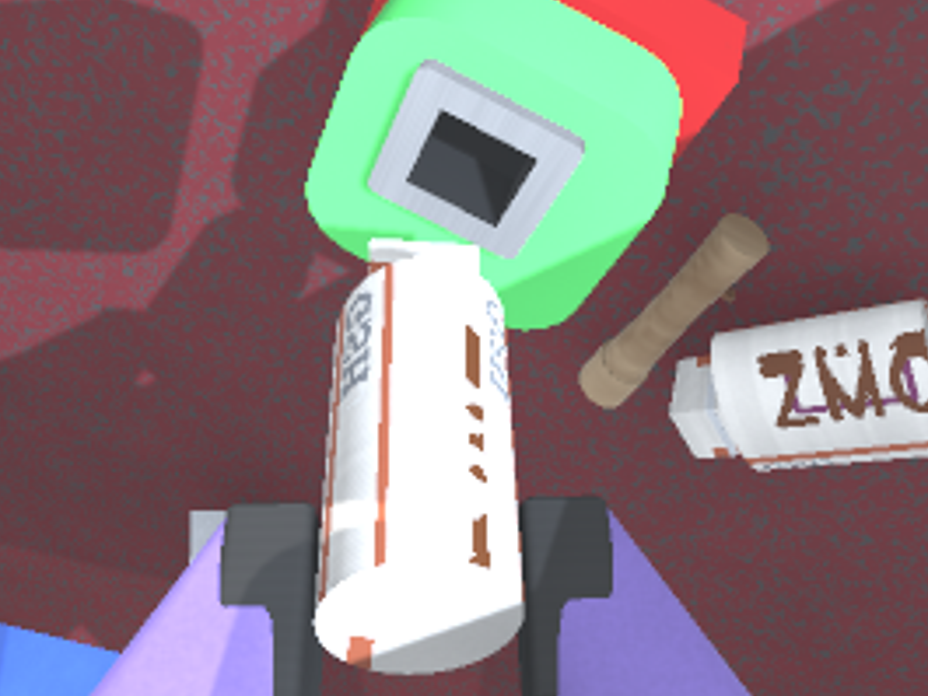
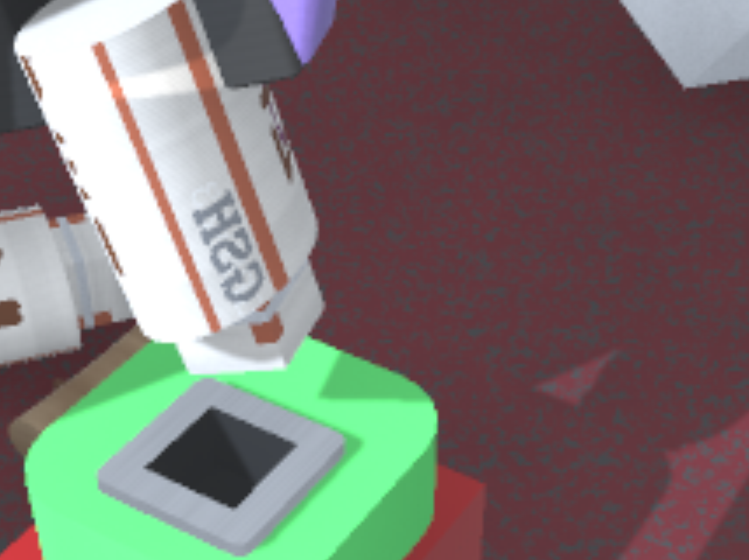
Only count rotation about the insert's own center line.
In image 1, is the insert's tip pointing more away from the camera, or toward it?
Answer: Away

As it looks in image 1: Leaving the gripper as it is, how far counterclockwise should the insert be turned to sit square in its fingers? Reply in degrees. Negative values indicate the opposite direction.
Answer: +7

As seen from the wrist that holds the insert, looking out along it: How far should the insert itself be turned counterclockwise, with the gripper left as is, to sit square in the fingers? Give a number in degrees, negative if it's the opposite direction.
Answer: +7

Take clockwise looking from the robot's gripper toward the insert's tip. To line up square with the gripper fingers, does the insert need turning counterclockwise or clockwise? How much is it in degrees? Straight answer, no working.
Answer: Counterclockwise, 7 deg
